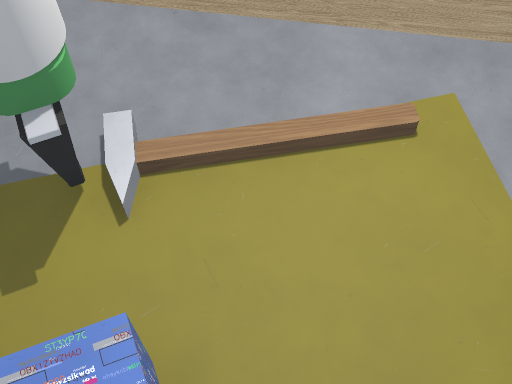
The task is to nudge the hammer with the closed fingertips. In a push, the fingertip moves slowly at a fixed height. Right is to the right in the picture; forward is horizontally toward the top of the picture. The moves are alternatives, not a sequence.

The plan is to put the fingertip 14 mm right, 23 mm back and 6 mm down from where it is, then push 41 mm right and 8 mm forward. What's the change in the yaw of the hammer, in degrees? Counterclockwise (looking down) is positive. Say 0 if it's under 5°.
26

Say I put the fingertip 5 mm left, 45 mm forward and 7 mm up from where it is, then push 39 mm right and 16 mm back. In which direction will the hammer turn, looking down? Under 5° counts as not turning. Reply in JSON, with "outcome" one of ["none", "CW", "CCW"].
{"outcome": "none"}

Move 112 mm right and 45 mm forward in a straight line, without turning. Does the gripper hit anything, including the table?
Yes.

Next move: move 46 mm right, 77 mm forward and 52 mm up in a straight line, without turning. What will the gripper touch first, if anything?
Nothing
